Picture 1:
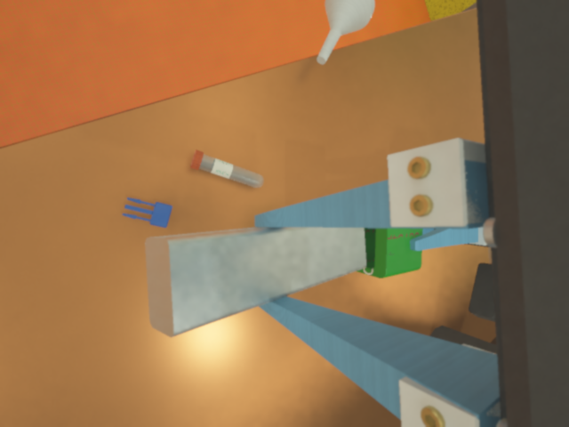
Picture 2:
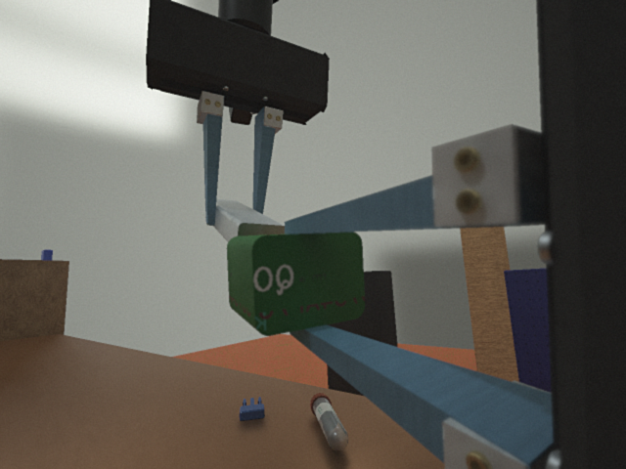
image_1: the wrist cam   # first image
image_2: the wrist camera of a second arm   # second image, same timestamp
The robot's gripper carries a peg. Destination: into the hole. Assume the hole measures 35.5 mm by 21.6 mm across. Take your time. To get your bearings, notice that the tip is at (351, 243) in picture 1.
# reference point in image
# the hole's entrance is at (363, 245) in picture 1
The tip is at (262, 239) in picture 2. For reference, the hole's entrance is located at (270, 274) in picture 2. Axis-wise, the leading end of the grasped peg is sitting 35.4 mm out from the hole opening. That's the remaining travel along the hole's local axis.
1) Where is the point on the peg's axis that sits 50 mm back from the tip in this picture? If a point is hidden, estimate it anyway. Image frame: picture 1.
(306, 252)
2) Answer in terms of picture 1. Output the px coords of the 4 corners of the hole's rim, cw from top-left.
(354, 223), (375, 225), (373, 269), (353, 264)
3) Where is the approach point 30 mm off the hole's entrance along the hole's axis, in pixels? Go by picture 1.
(337, 249)
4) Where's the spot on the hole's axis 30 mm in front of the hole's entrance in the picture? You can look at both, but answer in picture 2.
(254, 270)
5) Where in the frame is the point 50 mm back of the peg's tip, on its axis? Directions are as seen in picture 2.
(243, 225)
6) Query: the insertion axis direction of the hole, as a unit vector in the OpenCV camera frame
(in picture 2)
[0.45, -0.01, -0.89]
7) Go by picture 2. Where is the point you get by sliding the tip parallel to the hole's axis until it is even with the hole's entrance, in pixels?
(282, 239)
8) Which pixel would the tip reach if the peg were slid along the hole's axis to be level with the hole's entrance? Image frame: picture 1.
(383, 239)
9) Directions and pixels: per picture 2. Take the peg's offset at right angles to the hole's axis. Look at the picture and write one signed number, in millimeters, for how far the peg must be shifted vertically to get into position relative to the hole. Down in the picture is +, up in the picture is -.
+20.9 mm
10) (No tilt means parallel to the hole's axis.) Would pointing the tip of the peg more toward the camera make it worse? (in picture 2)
No
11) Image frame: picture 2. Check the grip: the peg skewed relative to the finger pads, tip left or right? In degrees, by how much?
Right, 1°
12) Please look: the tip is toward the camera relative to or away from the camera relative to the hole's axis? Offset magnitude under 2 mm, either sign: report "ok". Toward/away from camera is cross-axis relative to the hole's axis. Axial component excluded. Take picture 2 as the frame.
Away
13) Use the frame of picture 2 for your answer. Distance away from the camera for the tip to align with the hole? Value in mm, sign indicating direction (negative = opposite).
-3.7
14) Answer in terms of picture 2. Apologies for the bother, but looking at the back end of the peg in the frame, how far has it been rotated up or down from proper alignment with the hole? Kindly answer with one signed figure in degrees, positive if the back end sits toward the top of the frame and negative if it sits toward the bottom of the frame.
+13°
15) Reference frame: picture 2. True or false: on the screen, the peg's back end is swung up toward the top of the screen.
True
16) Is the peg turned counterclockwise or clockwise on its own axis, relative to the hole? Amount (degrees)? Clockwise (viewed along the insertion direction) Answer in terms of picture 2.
Counterclockwise, 6°
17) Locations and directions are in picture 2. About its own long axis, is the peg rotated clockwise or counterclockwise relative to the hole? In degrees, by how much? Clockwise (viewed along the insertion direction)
Counterclockwise, 6°
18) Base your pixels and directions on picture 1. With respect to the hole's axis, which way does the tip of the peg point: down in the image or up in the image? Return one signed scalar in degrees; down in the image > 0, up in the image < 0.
-3
